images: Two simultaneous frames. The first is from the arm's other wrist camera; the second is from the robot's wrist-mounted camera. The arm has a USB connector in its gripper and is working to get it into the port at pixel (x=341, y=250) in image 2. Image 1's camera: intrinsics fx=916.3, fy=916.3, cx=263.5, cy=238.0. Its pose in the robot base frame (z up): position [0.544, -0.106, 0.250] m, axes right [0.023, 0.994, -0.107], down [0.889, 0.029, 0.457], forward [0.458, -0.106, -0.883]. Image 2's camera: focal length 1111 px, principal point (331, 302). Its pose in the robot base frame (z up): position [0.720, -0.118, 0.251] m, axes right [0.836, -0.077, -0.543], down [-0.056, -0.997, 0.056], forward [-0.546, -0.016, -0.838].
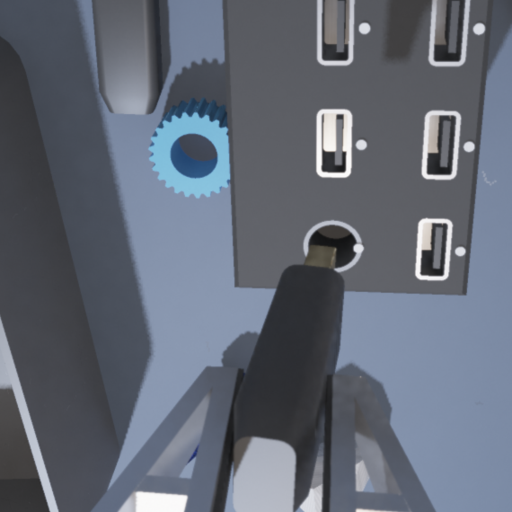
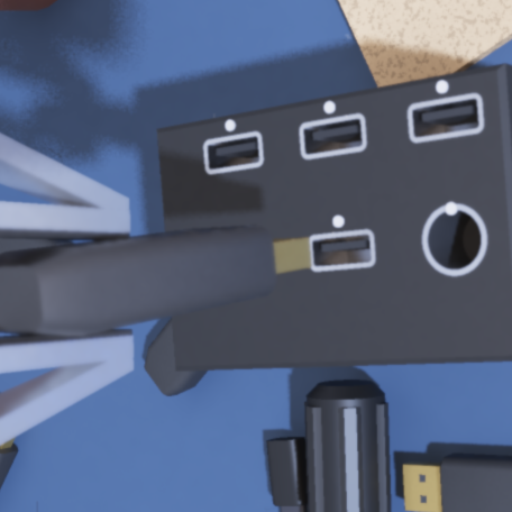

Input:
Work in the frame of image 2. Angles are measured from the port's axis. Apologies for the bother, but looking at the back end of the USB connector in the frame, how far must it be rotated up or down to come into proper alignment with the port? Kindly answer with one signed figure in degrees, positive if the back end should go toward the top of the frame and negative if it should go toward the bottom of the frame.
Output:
+5°
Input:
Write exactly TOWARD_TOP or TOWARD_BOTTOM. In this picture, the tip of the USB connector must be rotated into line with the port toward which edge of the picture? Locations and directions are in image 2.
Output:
TOWARD_BOTTOM
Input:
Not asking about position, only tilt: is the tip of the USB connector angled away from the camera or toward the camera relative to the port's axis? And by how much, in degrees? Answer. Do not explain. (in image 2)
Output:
Toward, 1°
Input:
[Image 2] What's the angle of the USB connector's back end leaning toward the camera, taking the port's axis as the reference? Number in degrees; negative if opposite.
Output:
-1
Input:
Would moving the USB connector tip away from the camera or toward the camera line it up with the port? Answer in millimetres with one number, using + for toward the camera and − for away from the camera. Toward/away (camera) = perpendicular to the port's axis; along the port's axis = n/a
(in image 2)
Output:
-10.8
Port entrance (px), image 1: (334, 143)
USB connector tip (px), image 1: (321, 277)
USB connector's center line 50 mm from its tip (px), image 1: (267, 467)
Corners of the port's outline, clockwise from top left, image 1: (321, 113), (347, 113), (346, 173), (320, 172)
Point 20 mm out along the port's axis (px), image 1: (329, 184)
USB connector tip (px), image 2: (279, 253)
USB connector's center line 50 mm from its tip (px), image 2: (20, 296)
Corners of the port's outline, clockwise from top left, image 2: (311, 239), (369, 233), (372, 262), (313, 267)
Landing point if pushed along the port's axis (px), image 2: (392, 249)
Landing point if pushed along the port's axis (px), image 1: (329, 193)
